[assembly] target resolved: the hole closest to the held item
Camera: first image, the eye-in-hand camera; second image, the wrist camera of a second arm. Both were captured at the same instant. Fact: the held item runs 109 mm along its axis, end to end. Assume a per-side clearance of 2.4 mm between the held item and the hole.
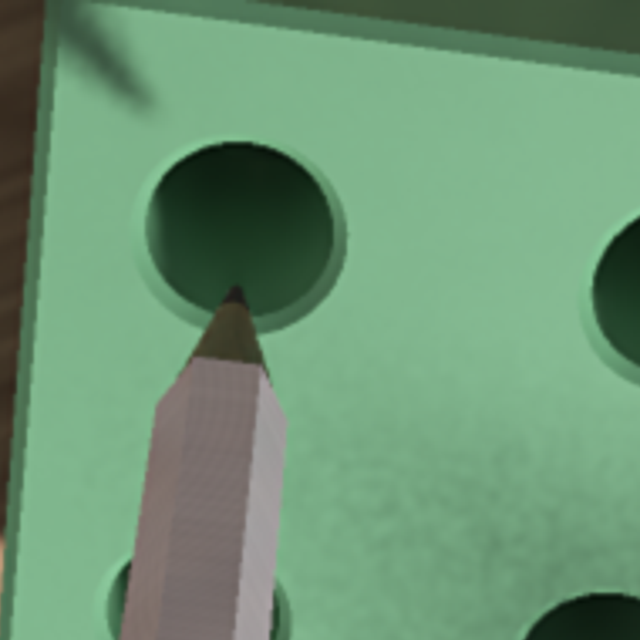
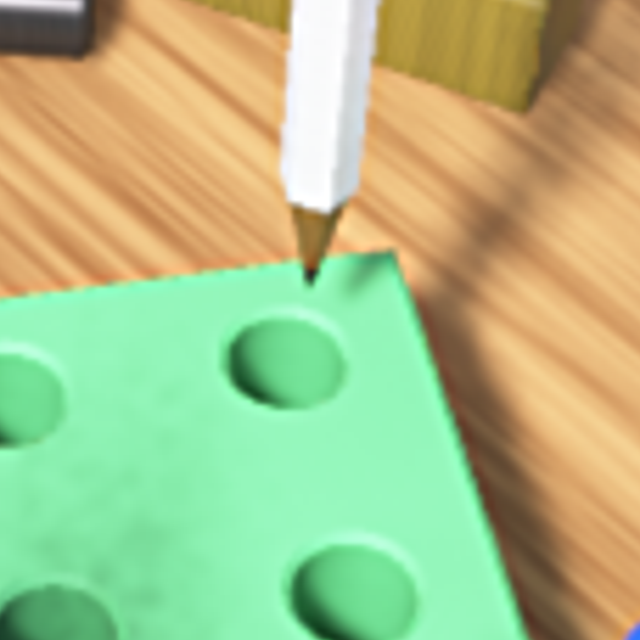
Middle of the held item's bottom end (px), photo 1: [236, 290]
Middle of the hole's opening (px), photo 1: [238, 237]
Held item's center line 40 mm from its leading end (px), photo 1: [196, 622]
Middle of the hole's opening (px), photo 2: [285, 356]
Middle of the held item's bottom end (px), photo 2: [309, 286]
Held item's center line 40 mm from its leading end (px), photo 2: [334, 11]
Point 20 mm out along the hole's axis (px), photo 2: [297, 233]
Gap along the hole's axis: 12 mm
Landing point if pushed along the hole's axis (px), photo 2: [302, 356]
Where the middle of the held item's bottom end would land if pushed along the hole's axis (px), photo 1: [245, 213]

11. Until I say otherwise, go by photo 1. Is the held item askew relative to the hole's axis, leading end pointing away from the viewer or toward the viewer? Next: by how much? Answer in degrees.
0 deg

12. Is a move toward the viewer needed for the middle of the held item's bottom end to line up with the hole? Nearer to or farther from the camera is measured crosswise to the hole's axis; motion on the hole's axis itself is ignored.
No

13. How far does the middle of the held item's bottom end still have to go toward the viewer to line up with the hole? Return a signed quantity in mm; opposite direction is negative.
-2

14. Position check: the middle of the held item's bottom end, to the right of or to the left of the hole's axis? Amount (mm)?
0 mm

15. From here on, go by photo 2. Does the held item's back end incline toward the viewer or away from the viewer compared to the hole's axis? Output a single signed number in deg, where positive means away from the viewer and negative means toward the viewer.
0

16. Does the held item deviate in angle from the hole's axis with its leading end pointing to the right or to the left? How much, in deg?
0 deg
